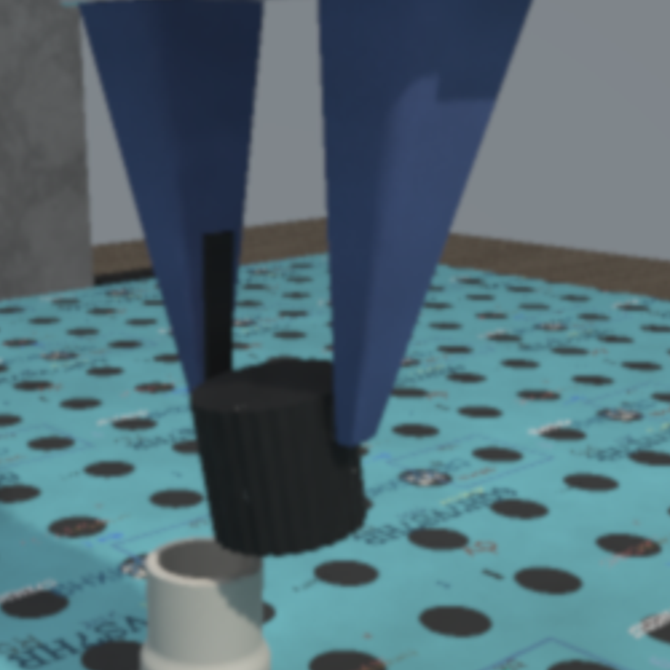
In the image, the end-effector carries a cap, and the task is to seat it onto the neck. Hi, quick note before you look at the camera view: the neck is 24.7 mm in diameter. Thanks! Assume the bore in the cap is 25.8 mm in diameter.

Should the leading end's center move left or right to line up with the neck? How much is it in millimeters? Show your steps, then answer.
Leading end at (289, 522), neck at (204, 558)
Gap along the axis ≈ 11.2 mm
Pushed straight on, it lands at (288, 574)
Its miss has a component of 83.8 px right
Scale that way ≈ 4.88 px/mm
Offset = 83.8 / 4.88 = 17.2 mm
Final answer: left, 17.2 mm
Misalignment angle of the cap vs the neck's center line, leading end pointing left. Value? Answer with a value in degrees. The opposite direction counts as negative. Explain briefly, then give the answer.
Leading end at (289, 522)
20 mm back along its center line: (275, 426)
If it were straight, that would be at (292, 424)
The difference has a component of 16.9 px left
At about 5.3 px/mm, that's 16.9 / 5.3 = 3.2 mm
Its top leans asin(3.2 / 20) = 9° that way, so its leading end points right
Final answer: -9
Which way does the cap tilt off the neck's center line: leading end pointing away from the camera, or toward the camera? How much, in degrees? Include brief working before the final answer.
If it were straight, the cap would be seen about 68° from end-on
It's seen about 66° from end-on
Its top leans 68 - 66 = 2° toward the camera, so its leading end points away from the camera
Final answer: away, 2°
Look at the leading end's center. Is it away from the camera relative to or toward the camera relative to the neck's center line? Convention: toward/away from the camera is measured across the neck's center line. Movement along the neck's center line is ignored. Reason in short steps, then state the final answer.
Leading end at (289, 522), neck at (204, 558)
Gap along the axis ≈ 11.2 mm
Pushed straight on, it lands at (288, 574)
Its miss has a component of 15.3 px toward the camera
Scale that way ≈ 1.98 px/mm
Offset = 15.3 / 1.98 = 7.7 mm
Final answer: toward
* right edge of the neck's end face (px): (261, 559)
